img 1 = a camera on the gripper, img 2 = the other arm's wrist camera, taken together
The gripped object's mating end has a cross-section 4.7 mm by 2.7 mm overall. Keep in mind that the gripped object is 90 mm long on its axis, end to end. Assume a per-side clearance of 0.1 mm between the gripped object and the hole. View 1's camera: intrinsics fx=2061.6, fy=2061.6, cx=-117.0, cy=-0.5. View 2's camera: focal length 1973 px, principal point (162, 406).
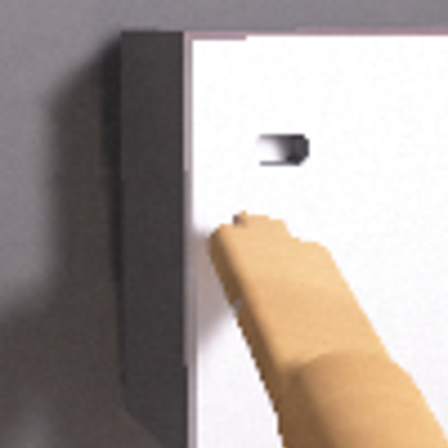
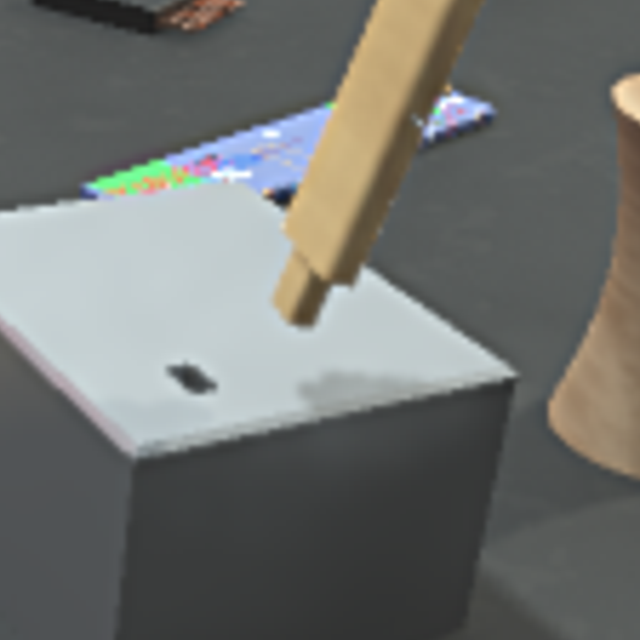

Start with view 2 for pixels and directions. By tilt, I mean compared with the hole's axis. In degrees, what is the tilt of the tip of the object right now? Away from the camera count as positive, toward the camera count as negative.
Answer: -4°

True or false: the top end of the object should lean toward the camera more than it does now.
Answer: True

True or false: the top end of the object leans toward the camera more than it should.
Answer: False

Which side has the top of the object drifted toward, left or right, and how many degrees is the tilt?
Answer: Right, 15°

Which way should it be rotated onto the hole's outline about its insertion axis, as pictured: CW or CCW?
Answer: CCW

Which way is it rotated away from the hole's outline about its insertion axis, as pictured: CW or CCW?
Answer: CW

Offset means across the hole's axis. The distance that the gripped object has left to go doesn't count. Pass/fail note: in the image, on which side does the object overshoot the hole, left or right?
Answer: Right

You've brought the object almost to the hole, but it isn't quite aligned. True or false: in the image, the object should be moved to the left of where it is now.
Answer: True
